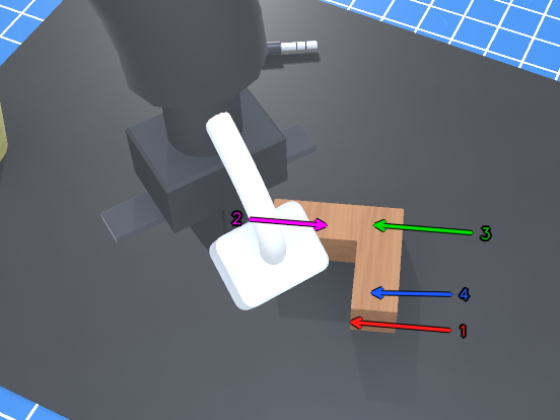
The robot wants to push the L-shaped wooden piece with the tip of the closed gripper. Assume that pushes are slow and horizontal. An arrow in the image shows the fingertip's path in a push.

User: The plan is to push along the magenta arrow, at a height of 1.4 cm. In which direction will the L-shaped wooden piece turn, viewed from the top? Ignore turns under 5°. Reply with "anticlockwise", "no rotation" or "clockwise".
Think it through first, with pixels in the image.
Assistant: The push goes from (250, 219) to (324, 225).
In the image, it goes mostly right.
The center of mass is at (351, 252).
The push's line passes above the center of mass.
Pushing right, above the center of mass, turns it clockwise.
Answer: clockwise
